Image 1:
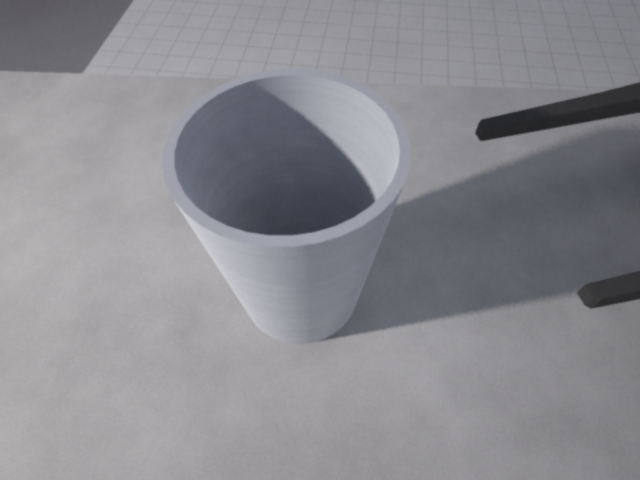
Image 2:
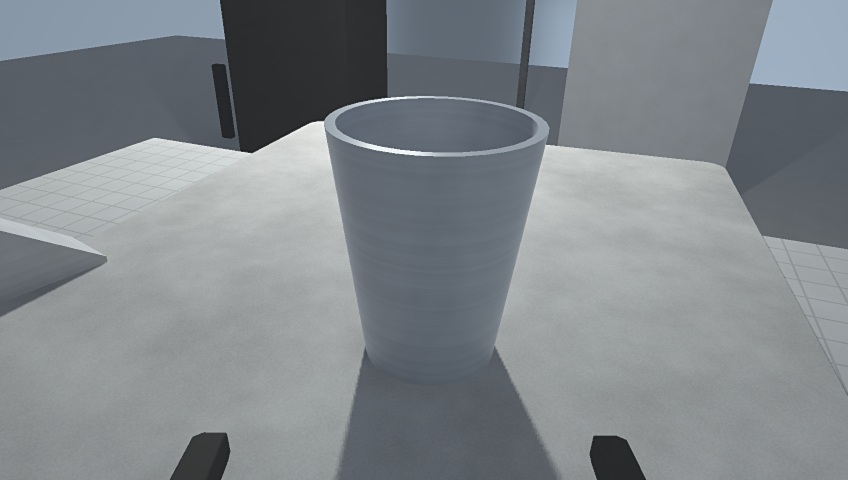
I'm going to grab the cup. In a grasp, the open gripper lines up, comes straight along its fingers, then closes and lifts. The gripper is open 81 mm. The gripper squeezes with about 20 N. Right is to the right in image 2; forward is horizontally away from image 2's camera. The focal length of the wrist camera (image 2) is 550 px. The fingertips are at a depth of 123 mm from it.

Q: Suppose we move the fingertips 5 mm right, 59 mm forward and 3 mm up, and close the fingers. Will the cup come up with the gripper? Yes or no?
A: No

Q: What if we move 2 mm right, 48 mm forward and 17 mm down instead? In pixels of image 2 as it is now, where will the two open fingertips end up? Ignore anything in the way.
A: (291, 363) and (548, 365)

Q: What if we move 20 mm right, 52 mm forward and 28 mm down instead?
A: (351, 381) and (595, 384)
